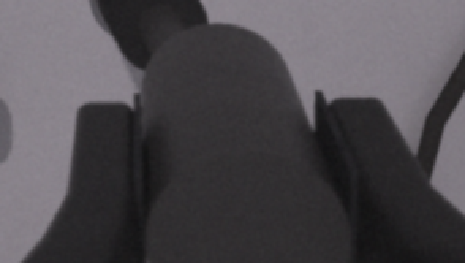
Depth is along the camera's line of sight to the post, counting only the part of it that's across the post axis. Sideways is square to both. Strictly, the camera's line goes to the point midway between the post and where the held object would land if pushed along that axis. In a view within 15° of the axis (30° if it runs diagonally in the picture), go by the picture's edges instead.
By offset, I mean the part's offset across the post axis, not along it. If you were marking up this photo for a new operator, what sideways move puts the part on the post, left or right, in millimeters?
Left, 2 mm
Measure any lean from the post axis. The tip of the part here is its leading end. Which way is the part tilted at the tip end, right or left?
Right
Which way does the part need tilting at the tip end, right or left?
Left
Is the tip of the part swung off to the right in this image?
Yes.
